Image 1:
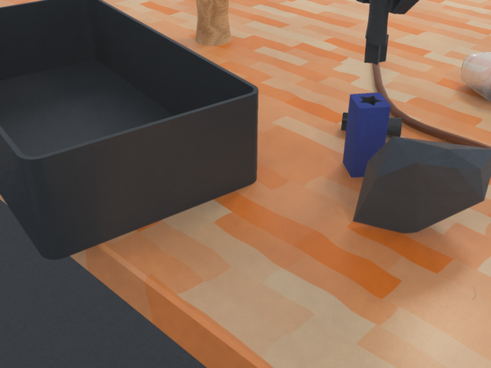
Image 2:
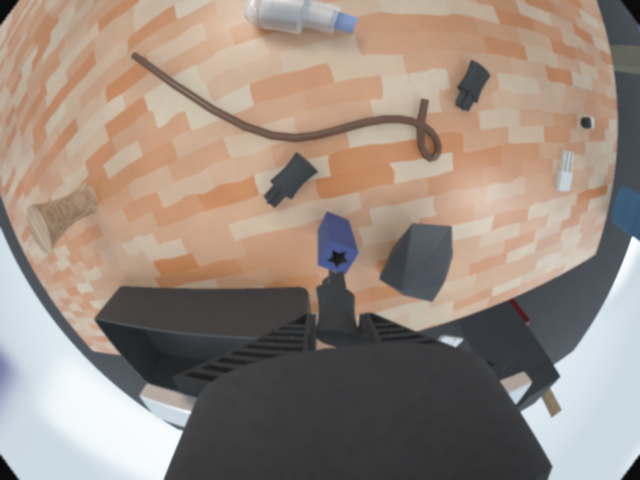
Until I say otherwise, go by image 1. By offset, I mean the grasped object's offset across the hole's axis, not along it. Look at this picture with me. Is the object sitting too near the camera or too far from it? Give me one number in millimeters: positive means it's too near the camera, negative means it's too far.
-4.3 mm

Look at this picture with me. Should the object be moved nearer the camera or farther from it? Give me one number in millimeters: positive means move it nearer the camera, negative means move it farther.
+4.3 mm

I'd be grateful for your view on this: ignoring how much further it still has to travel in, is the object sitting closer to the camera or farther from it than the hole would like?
farther
